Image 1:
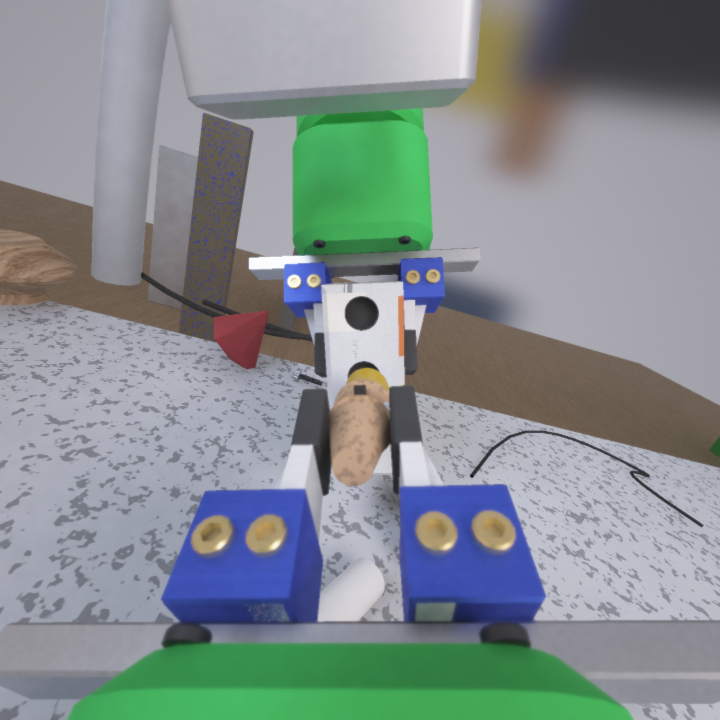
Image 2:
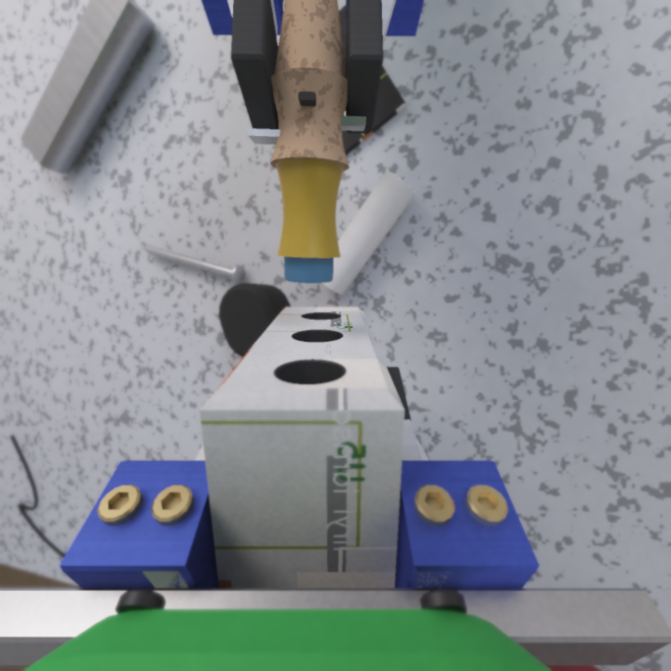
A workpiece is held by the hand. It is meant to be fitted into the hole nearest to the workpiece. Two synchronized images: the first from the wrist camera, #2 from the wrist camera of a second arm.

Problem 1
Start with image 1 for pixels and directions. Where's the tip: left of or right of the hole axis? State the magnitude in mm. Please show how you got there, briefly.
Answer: Tip at (367, 384), hole at (364, 377)
Gap along the axis ≈ 13.4 mm
Pushed straight in, it lands at (368, 374)
Its miss has a component of 4.1 px right
Scale that way ≈ 2.63 px/mm
Offset = 4.1 / 2.63 = 1.6 mm
=> right, 1.6 mm
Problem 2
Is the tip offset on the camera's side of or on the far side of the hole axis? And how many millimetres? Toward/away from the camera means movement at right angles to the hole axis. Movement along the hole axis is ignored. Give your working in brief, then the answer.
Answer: Image 1: tip at (367, 384), hole at (364, 377)
Image 2: tip at (308, 280), hole at (317, 335)
Let g be the gap along the axis, d the offset away from image 1's camera, and s the offset to the right in image 1
s ≈ 1.6 mm
In image 1 it looks 2.4 mm out along the axis: 0.27 g + 0.96 d - 0.02 s = 2.4
In image 2 it looks 12.7 mm out along the axis: 0.97 g + 0.25 d + 0.04 s = 12.7
Solving: g = 13.3 mm, d = -1.2 mm
=> camera's side, 1.2 mm
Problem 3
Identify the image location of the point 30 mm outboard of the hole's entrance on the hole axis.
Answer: (361, 404)
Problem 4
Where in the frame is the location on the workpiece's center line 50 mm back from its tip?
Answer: (355, 449)
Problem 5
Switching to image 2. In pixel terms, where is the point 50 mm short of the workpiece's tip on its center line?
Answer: (311, 16)
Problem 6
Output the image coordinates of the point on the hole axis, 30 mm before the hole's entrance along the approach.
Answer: (315, 204)
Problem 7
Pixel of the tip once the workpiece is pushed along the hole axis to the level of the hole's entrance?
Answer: (310, 336)
